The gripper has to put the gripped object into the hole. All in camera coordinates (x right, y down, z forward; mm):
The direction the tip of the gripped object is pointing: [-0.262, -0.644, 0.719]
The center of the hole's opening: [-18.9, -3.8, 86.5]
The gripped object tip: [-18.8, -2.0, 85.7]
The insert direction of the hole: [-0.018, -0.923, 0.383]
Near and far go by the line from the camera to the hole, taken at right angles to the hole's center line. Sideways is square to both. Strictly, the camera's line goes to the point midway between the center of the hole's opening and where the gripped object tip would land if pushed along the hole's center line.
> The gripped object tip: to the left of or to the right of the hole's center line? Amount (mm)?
right, 0.1 mm

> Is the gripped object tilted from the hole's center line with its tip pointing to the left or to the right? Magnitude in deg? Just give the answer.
left, 8 deg

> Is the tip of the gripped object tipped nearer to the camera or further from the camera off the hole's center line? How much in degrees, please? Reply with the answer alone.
further, 28 deg
